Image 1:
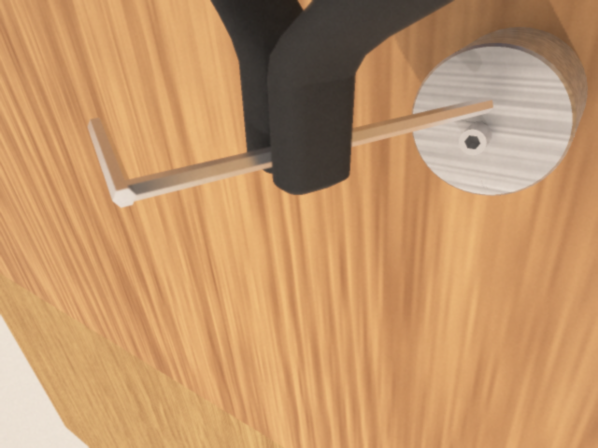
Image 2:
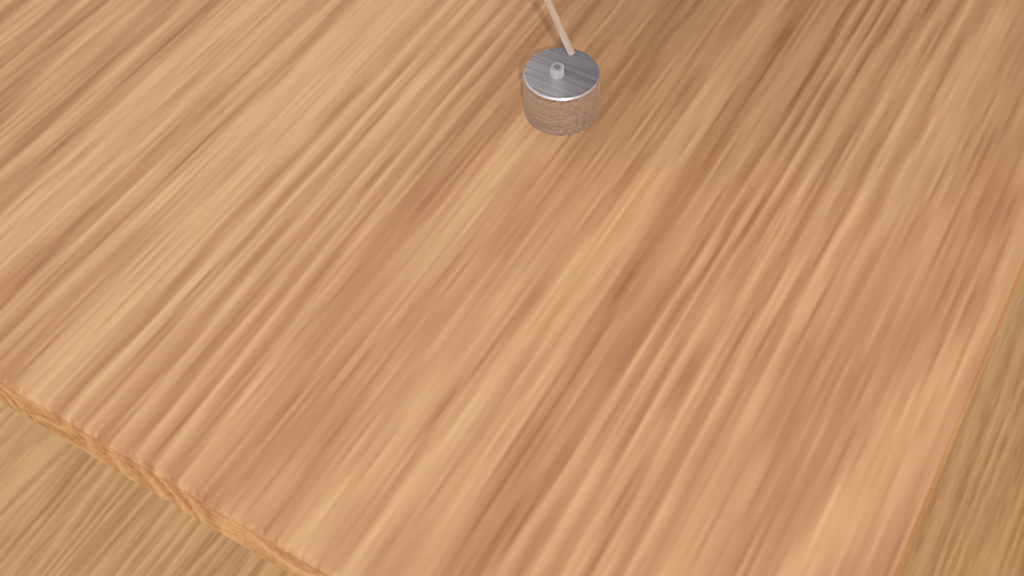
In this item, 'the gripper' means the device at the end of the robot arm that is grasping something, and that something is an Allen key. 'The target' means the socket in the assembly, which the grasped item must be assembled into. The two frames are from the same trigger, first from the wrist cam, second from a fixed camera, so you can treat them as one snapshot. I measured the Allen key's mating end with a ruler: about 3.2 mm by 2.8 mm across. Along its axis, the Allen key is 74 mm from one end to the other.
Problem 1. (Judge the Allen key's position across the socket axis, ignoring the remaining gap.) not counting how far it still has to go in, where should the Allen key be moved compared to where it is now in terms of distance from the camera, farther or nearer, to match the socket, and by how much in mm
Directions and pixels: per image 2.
nearer, 6.7 mm
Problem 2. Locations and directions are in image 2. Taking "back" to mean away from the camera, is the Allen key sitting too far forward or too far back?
too far back
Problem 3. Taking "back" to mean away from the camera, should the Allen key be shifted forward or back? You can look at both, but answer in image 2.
forward
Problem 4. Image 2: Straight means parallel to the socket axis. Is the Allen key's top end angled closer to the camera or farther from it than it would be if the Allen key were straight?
It's angled farther from the camera.
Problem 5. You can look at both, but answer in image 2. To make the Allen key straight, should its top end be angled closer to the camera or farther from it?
It should be angled closer to the camera.
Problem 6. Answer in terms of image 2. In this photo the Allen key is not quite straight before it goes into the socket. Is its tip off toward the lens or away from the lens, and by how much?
Toward the lens, 16°
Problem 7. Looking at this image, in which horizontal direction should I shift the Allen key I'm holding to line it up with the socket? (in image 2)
To the left.
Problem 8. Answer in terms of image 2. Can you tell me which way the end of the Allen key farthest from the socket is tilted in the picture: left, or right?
Left
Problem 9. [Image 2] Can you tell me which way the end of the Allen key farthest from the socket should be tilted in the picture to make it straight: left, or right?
Right
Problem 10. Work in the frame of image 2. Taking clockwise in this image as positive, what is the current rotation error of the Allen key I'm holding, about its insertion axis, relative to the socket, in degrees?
+8°
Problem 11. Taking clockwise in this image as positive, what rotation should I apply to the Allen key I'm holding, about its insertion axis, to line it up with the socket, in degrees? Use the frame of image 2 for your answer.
-8°
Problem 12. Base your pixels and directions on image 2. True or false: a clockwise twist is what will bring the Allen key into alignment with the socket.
False
